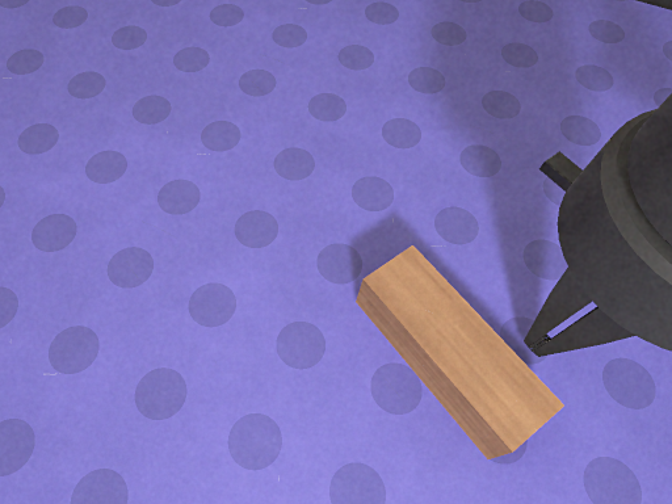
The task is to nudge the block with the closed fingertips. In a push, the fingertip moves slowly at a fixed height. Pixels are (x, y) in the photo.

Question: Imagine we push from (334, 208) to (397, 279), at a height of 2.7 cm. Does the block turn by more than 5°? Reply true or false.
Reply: false
